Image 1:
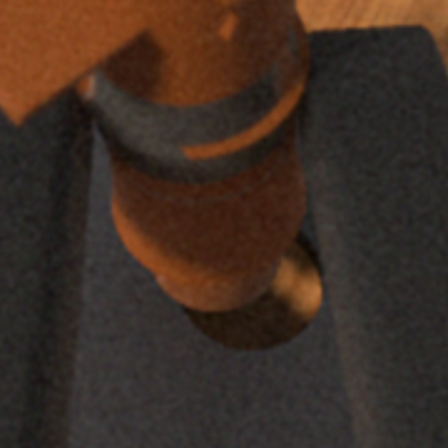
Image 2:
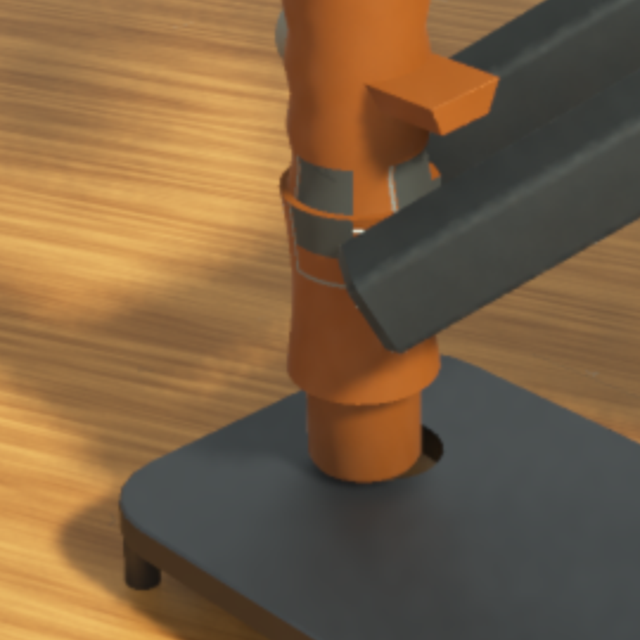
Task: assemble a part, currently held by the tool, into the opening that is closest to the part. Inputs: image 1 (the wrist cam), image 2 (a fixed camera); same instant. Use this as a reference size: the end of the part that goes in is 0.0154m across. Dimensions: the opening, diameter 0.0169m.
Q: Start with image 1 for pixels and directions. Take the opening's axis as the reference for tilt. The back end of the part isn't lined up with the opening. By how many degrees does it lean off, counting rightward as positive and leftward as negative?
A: -2.5°

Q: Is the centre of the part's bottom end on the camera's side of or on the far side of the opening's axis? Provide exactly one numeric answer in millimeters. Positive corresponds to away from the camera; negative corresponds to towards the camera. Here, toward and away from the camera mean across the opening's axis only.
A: 3

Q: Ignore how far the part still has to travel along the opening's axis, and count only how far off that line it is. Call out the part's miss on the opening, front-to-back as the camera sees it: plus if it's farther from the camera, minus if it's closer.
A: +3 mm

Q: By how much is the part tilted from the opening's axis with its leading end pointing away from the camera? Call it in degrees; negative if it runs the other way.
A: -2.0

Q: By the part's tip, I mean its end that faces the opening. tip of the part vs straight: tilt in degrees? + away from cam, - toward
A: -2.0°
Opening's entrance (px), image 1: (249, 278)
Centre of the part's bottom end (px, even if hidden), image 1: (215, 249)
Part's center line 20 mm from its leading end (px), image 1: (205, 169)
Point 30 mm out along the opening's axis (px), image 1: (254, 165)
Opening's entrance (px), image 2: (382, 447)
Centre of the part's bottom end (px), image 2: (364, 451)
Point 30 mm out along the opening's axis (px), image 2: (386, 253)
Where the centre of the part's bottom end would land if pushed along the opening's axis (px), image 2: (364, 462)
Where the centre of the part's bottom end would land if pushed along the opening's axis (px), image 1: (215, 255)

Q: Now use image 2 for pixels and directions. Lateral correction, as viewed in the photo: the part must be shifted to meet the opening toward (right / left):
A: Right

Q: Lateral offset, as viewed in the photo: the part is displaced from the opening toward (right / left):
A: Left

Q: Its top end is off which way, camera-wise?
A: Toward the camera.

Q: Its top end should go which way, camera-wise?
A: Away from the camera.

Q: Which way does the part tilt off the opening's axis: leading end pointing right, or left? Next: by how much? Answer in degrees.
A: 1.7° right

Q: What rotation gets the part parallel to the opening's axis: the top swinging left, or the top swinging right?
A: Right
